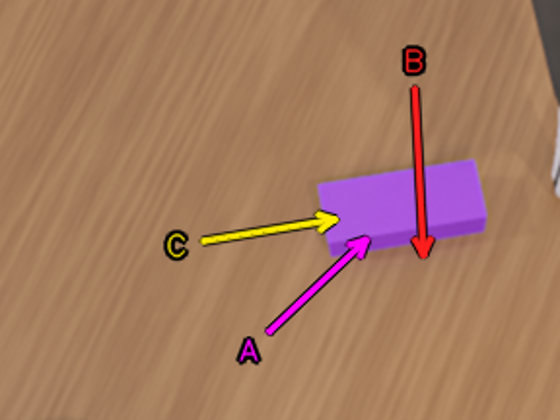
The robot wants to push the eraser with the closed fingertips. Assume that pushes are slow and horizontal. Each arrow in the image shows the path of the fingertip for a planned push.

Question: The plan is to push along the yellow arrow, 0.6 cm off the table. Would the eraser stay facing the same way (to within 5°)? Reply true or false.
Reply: true
